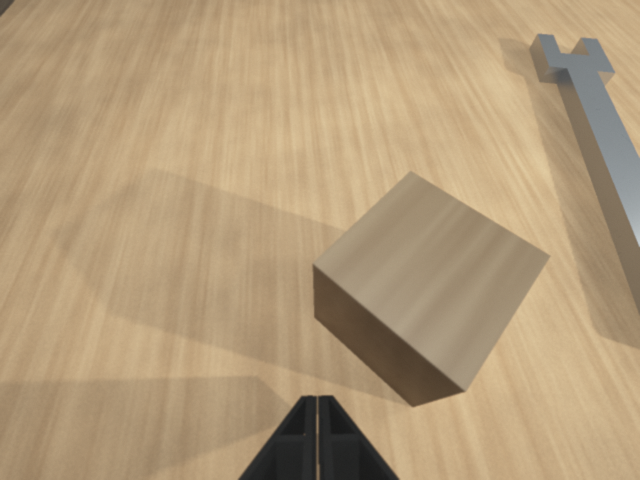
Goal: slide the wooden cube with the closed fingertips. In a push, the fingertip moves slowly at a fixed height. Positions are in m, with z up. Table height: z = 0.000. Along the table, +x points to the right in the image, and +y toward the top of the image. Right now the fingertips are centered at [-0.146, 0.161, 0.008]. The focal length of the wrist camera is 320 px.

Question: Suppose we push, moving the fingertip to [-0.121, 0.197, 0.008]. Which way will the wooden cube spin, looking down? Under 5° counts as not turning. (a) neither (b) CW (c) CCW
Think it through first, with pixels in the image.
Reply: The push goes from [317, 410] to [386, 297].
In the image, it goes mostly up.
The center of mass is at [411, 292]. Projected to the push's height, it's at [401, 307].
The push's line passes left of the center of mass.
Pushing up, left of the center of mass, turns it clockwise.
Answer: b
